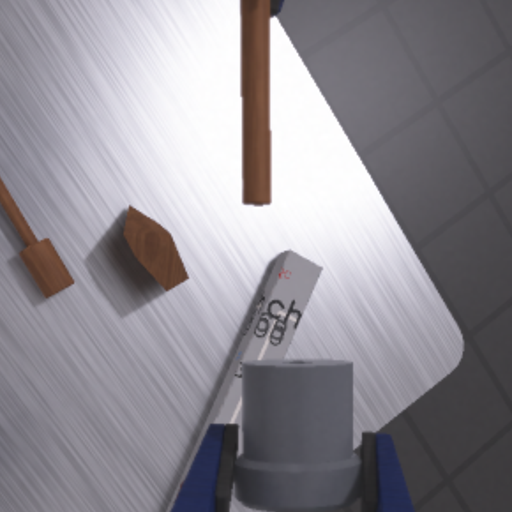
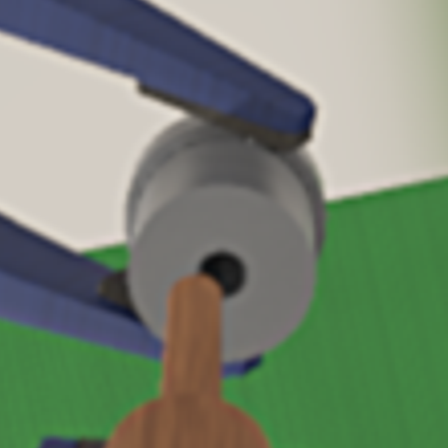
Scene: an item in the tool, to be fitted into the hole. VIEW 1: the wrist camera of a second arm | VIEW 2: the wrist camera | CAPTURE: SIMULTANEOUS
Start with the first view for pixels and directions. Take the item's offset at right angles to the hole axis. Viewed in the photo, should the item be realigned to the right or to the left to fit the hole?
Right

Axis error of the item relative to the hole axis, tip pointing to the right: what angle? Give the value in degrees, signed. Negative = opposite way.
-0.1

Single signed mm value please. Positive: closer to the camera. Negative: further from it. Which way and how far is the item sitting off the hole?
3

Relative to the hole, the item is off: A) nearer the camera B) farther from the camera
A
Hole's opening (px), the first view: (297, 362)
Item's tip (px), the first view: (256, 204)
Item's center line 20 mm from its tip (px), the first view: (255, 78)
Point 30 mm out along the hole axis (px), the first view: (296, 182)
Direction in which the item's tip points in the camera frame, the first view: [0.00, 0.99, 0.11]
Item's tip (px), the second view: (195, 299)
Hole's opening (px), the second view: (221, 274)
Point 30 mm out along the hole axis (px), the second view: (214, 388)
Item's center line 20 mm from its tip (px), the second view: (191, 385)
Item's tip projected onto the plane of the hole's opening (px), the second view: (203, 209)
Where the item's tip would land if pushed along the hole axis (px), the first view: (258, 363)

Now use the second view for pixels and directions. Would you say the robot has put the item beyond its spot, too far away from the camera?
No

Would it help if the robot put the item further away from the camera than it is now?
Yes

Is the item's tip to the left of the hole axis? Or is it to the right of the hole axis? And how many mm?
2 mm left

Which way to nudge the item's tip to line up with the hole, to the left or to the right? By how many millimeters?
2 mm right
